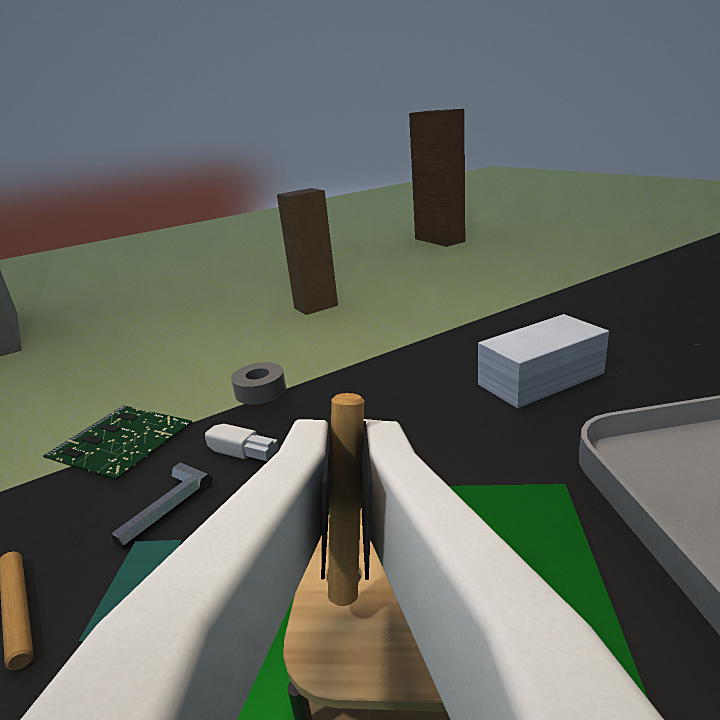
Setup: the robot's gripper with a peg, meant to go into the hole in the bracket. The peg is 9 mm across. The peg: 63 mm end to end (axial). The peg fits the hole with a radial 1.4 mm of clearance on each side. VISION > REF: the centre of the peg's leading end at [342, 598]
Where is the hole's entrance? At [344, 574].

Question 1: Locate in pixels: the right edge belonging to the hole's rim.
[361, 570]
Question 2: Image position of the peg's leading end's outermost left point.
[331, 598]
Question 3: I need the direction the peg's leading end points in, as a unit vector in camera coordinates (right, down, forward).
[-0.03, 0.98, 0.22]
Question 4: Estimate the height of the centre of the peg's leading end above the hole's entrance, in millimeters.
8.7
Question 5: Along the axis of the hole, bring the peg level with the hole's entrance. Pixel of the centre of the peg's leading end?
[345, 618]
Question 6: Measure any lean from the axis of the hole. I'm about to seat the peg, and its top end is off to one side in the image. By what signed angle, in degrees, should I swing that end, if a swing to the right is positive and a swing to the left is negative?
-9°
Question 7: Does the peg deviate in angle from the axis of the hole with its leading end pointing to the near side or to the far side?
near side
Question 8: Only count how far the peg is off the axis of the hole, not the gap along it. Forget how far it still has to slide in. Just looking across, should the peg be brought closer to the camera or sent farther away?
farther away
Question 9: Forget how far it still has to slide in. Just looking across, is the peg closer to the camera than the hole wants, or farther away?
closer
